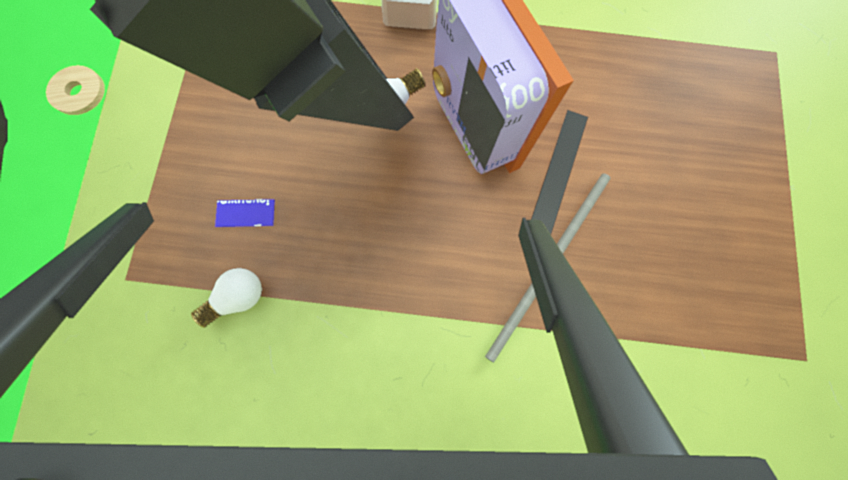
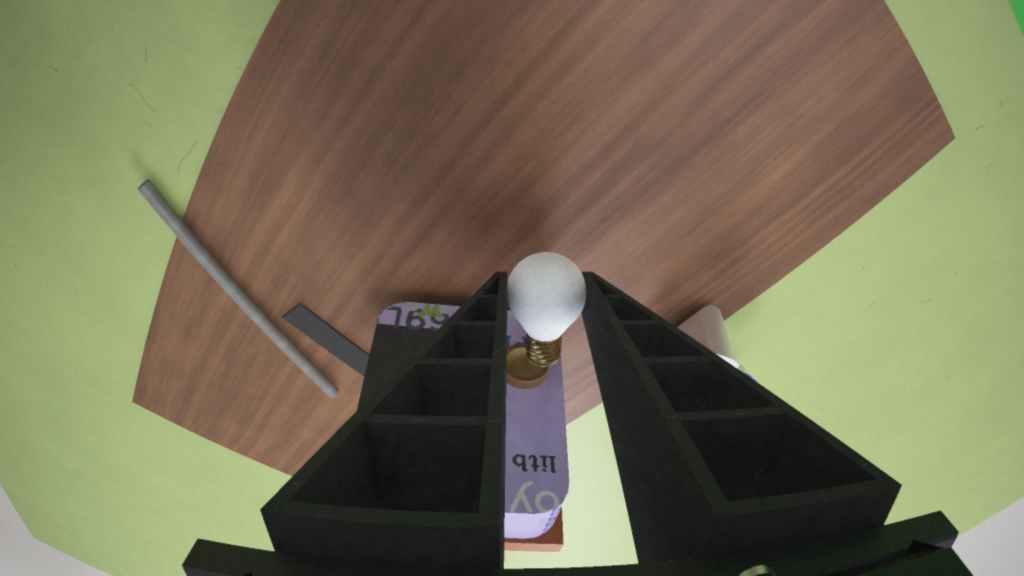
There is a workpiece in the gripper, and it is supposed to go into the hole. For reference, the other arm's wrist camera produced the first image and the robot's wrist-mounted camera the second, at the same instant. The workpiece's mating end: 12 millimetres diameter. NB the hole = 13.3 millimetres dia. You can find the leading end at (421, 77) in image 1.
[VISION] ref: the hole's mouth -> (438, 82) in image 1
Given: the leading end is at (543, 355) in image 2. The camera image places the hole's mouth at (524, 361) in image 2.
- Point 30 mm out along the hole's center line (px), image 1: (392, 102)
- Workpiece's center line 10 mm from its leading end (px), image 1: (406, 86)
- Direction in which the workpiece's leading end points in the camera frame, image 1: [0.84, -0.54, 0.03]
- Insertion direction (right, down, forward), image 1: [0.90, -0.42, 0.12]
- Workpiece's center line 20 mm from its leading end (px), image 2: (545, 309)
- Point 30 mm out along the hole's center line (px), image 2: (536, 301)
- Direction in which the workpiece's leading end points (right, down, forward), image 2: [0.00, 0.81, 0.59]
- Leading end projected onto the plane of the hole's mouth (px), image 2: (539, 371)
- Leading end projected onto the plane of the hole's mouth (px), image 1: (435, 71)
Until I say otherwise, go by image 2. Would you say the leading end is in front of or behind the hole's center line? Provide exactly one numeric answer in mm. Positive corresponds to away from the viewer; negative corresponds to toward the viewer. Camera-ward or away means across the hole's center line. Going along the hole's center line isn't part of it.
-3.0
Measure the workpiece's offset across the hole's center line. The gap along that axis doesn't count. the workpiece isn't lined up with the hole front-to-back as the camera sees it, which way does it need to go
back, away from the camera
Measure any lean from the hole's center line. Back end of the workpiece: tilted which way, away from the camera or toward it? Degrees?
Away from the camera, 5°
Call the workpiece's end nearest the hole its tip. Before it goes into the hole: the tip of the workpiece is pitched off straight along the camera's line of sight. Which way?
Toward the lens
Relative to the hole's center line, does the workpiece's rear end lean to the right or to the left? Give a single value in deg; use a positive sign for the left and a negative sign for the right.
8
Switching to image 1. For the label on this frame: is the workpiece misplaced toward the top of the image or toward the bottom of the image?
Top
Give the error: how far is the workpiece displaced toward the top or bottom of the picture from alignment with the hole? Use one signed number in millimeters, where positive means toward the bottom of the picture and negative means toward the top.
-6.4 mm
